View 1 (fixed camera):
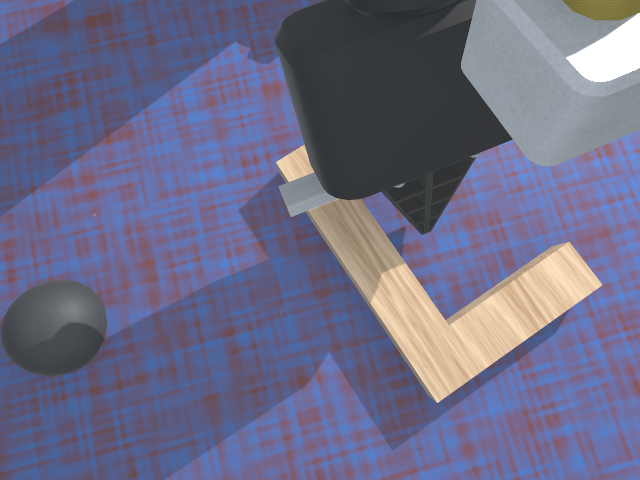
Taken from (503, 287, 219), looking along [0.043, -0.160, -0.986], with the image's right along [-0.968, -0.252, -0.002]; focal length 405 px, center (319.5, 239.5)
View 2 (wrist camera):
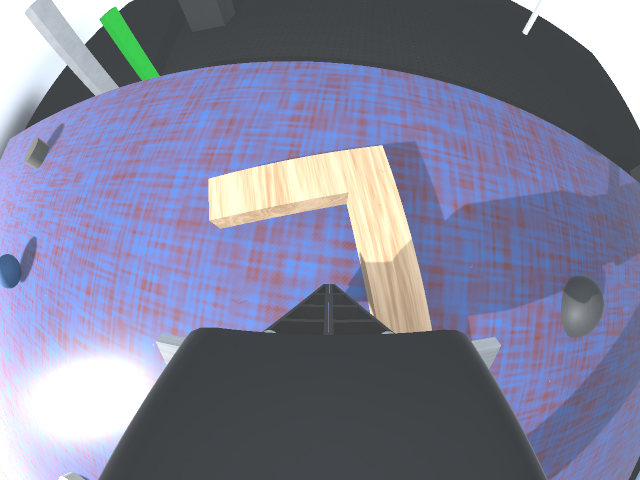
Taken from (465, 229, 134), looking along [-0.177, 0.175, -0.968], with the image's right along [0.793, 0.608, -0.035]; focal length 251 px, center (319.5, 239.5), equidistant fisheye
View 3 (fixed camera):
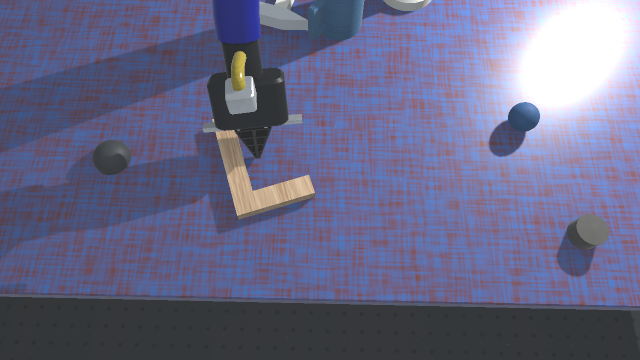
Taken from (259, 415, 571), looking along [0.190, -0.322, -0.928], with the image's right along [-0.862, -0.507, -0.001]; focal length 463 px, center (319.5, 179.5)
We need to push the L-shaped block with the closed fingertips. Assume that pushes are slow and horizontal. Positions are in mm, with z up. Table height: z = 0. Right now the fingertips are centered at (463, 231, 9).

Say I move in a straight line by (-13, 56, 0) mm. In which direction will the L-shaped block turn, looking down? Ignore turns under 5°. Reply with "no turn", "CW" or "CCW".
no turn
